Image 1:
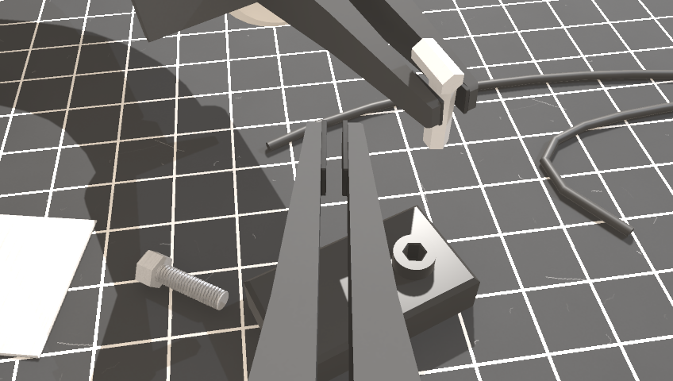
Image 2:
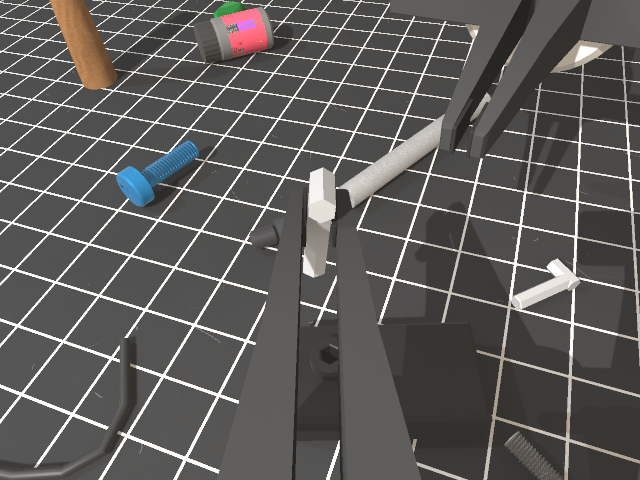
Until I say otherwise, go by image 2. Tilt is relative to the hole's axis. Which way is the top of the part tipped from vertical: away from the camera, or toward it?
away

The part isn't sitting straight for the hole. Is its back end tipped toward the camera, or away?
Away

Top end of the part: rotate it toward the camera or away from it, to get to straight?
Toward

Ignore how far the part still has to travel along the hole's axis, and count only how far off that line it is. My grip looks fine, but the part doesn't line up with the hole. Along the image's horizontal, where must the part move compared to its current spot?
To the right of it.

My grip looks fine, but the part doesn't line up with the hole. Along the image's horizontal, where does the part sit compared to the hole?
To the left of it.

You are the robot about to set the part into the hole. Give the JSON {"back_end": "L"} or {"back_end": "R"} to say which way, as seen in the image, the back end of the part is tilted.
{"back_end": "R"}

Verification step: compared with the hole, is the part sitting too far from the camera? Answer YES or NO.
NO

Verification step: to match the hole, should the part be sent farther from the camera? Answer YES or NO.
YES
